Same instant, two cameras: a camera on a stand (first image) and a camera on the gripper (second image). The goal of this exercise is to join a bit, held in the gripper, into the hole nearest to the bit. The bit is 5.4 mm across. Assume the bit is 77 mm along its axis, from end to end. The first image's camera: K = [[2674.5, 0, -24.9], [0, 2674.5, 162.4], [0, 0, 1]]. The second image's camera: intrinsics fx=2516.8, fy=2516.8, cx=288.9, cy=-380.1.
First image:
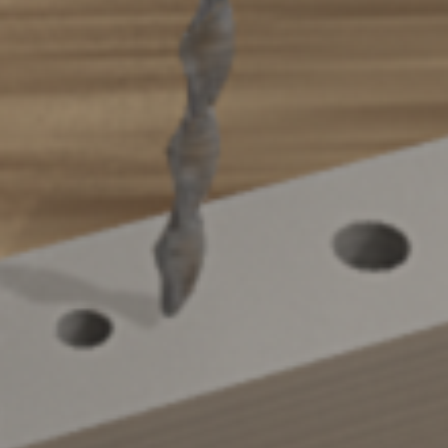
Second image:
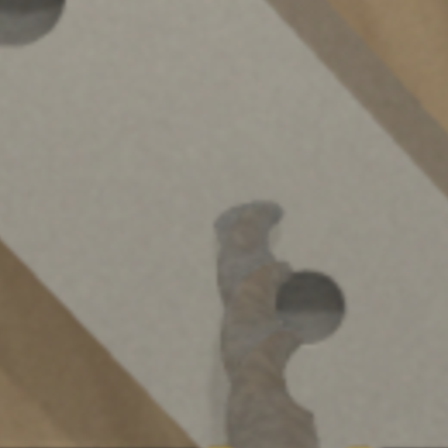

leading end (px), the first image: [172, 300]
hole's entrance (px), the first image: [83, 327]
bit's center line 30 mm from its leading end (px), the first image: [202, 81]
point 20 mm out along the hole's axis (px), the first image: [82, 181]
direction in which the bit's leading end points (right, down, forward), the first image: [-0.05, 0.75, 0.66]
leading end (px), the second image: [249, 218]
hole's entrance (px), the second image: [306, 309]
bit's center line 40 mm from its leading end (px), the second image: [270, 423]
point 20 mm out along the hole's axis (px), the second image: [319, 431]
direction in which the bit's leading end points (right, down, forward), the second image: [-0.05, -0.07, 1.00]
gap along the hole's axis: 2.4 mm
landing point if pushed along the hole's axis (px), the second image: [248, 206]
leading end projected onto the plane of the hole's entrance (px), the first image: [171, 317]
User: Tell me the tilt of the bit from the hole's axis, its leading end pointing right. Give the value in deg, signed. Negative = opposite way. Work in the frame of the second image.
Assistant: -0.8
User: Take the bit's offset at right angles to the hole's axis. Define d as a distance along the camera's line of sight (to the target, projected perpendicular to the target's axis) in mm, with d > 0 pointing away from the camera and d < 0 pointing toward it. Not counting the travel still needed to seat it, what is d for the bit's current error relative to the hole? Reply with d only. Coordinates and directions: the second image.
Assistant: -8.8
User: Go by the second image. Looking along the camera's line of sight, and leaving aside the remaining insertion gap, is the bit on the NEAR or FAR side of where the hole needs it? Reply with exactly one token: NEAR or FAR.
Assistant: NEAR
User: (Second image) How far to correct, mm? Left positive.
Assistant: -3.7 mm
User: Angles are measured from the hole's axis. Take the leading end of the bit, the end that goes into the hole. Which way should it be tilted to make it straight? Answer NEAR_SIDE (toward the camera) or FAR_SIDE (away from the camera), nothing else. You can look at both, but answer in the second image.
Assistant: NEAR_SIDE
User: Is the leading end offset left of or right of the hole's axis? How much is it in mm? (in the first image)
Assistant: right, 9.4 mm
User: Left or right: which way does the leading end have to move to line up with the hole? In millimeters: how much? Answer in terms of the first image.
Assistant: left, 9.4 mm
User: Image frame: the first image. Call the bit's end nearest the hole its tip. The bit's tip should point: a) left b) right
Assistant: b
